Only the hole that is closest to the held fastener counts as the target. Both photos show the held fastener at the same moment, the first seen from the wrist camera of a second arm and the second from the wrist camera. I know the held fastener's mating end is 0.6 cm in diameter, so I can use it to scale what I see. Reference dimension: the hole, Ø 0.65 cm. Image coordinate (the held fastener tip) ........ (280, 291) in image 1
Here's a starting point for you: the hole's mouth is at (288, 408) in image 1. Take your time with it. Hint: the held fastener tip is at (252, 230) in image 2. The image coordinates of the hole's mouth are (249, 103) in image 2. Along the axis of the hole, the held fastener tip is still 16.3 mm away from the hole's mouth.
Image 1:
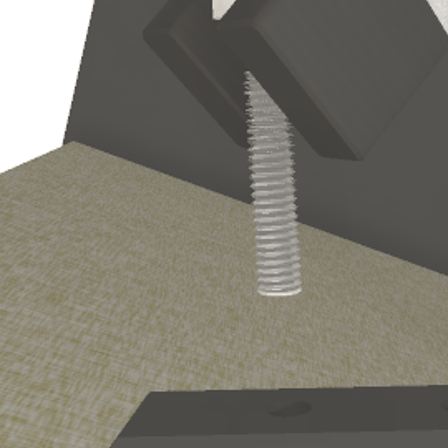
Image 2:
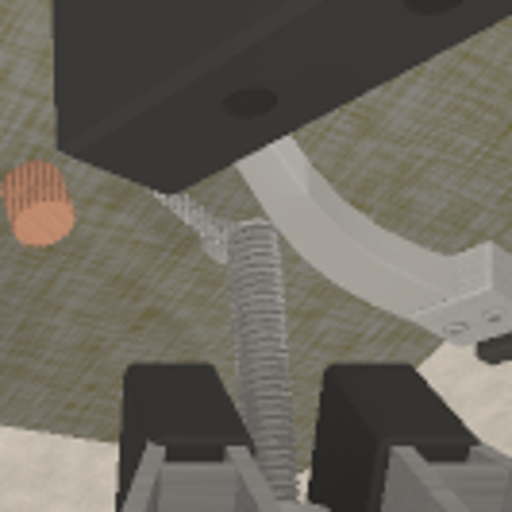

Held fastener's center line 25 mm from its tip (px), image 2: (268, 444)
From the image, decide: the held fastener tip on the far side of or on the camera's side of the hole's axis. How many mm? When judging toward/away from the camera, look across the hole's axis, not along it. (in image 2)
Camera's side, 1 mm
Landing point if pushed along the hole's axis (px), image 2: (242, 101)
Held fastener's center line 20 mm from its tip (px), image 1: (269, 132)
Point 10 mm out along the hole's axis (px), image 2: (254, 181)
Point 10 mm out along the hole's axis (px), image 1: (283, 339)
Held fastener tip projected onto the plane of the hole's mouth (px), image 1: (288, 406)
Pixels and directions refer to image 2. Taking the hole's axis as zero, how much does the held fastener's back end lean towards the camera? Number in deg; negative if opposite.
+1
